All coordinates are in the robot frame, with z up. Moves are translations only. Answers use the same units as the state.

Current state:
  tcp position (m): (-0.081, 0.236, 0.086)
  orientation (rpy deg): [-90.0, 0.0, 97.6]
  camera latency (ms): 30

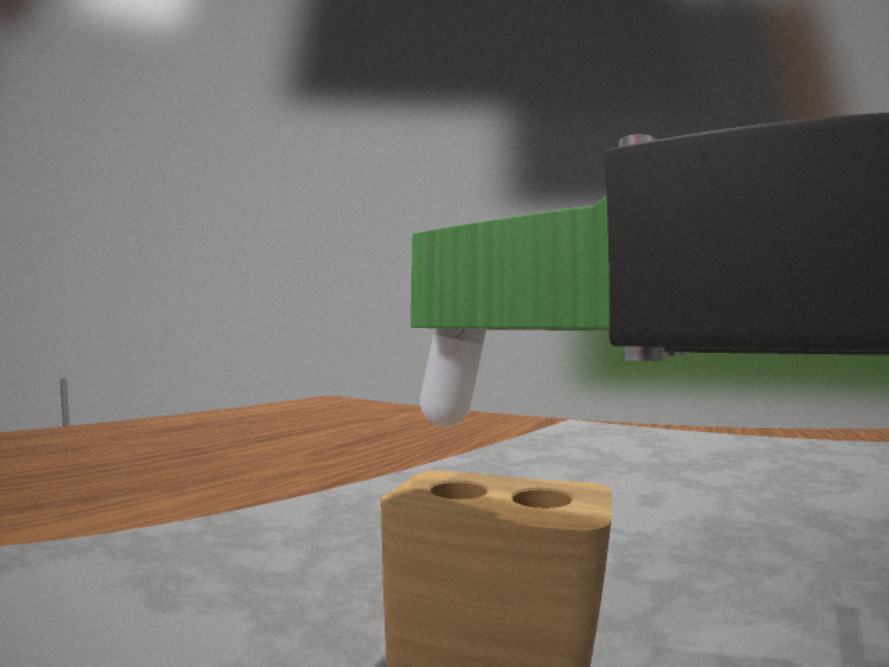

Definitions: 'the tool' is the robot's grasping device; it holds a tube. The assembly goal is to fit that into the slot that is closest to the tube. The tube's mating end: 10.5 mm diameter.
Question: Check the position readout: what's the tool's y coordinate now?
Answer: 0.236 m
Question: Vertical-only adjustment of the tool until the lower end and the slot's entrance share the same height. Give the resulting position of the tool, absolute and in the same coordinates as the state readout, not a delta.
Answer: (-0.081, 0.236, 0.073)
